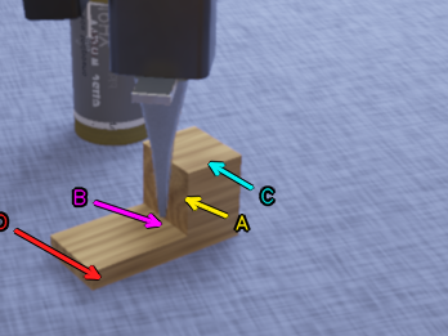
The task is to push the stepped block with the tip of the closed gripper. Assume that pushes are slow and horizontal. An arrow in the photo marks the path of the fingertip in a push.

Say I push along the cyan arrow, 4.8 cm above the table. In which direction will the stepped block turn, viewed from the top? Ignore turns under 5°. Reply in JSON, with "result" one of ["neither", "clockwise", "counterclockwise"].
{"result": "counterclockwise"}
